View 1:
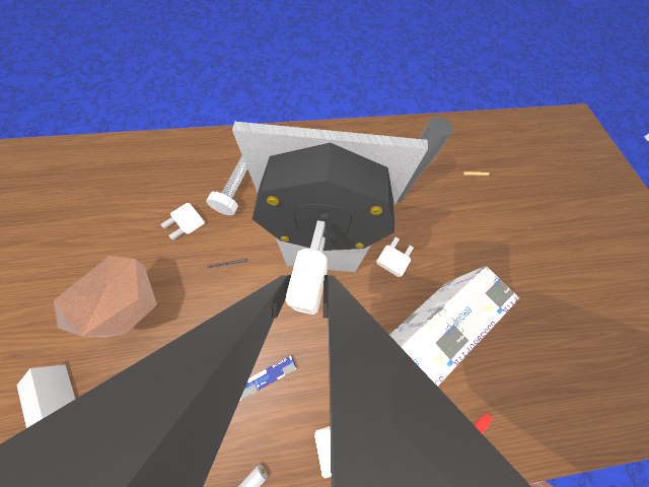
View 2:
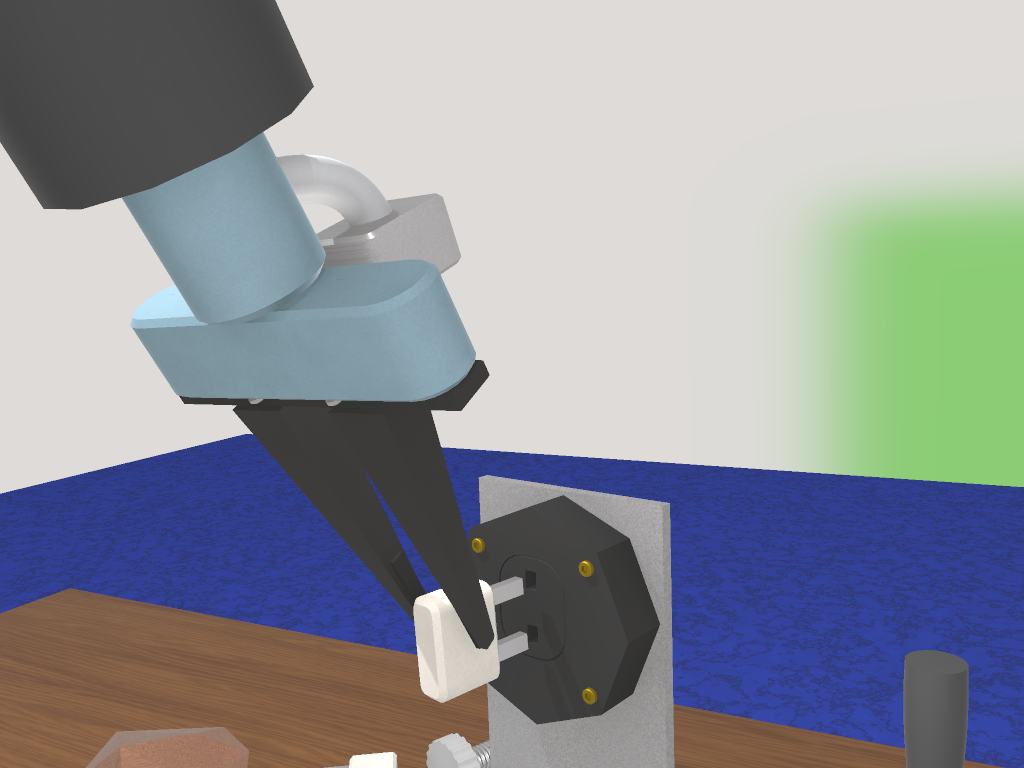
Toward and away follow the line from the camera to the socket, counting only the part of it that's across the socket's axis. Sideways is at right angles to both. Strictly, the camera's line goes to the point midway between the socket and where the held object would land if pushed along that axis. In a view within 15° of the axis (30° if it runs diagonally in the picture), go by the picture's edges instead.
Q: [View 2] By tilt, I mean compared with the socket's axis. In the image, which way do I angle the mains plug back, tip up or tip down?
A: Tip up
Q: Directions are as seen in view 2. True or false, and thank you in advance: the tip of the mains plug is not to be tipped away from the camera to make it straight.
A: False
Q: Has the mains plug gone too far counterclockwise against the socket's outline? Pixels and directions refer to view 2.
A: Yes
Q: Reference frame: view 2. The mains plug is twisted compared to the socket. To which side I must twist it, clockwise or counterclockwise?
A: Clockwise
